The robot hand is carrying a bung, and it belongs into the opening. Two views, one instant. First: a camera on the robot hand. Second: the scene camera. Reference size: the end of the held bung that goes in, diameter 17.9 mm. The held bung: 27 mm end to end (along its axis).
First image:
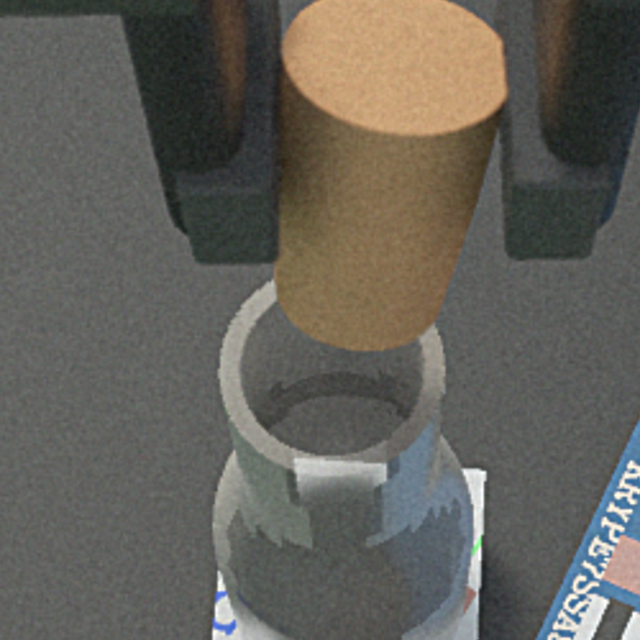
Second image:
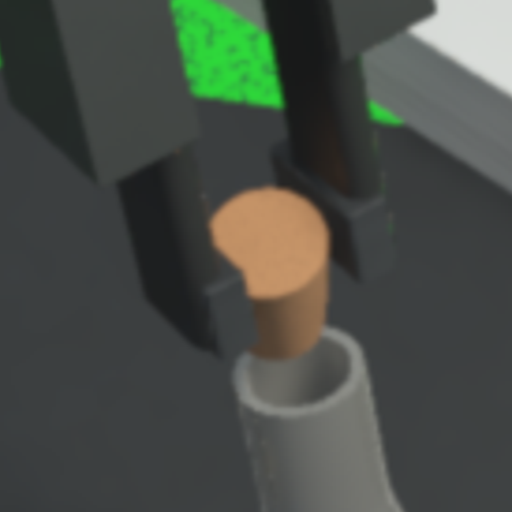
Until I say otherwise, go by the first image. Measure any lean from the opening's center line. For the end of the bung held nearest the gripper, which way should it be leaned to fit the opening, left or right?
left

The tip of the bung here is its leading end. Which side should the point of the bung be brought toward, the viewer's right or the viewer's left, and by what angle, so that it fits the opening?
The viewer's right, 8.7°

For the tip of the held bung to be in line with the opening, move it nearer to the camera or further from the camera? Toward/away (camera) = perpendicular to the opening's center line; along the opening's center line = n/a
nearer

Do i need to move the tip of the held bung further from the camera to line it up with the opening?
no

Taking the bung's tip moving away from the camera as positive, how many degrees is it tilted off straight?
-21.7°
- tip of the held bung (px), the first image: [358, 288]
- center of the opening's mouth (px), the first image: [332, 367]
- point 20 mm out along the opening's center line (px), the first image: [326, 289]
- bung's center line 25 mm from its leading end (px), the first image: [394, 78]
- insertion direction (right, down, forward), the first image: [0.02, 0.40, 0.92]
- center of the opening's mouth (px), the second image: [298, 370]
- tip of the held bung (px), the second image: [277, 318]
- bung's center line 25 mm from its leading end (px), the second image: [267, 249]
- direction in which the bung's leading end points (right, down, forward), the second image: [0.02, 0.42, 0.90]
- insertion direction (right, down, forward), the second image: [0.13, 0.73, 0.67]
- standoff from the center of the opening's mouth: 14.9 mm
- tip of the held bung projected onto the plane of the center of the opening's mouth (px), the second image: [291, 384]
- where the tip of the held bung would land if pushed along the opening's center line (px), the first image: [360, 346]

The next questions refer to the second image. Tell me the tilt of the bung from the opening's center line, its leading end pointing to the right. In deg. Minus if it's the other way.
-1.9
